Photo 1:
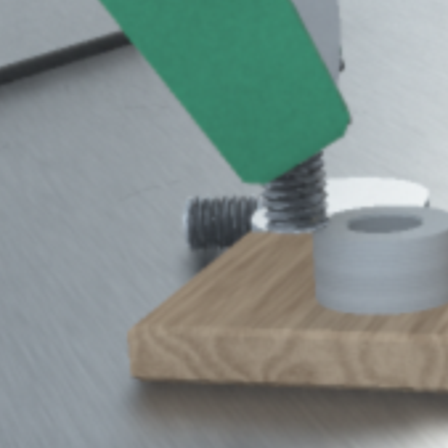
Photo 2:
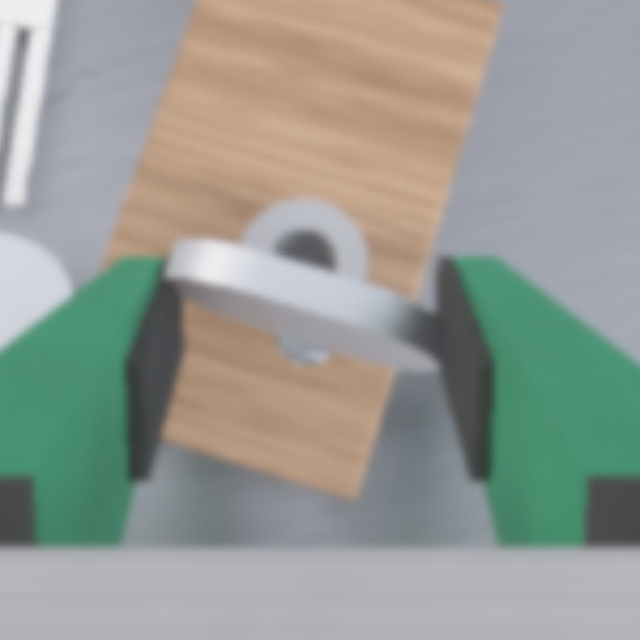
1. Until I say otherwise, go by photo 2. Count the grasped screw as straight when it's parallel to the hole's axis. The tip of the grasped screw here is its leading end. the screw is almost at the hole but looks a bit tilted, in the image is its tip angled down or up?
its tip is angled up.

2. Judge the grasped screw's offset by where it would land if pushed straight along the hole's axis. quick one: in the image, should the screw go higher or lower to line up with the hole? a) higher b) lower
a
